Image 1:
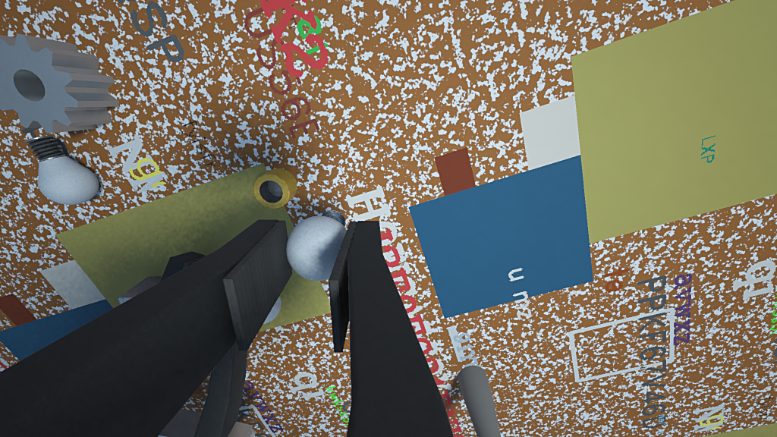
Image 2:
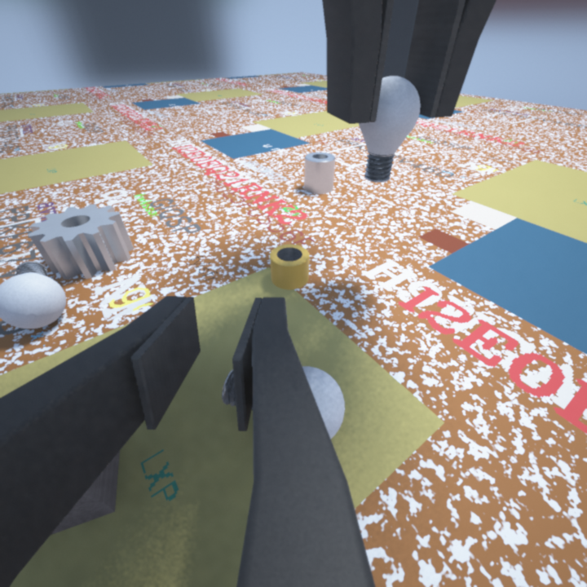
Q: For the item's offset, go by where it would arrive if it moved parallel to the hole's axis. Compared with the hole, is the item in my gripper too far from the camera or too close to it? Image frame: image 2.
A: It's too far from the camera.
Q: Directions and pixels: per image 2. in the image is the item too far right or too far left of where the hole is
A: too far right
